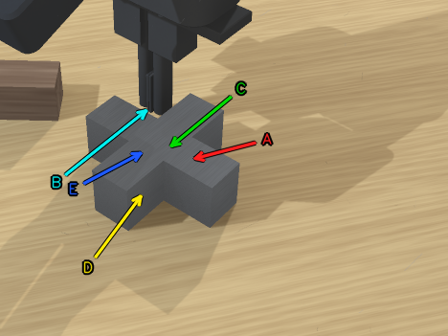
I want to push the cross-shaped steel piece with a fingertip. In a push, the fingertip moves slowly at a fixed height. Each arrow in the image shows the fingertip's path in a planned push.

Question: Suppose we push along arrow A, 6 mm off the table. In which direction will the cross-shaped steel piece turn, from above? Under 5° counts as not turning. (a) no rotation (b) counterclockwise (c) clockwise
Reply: b
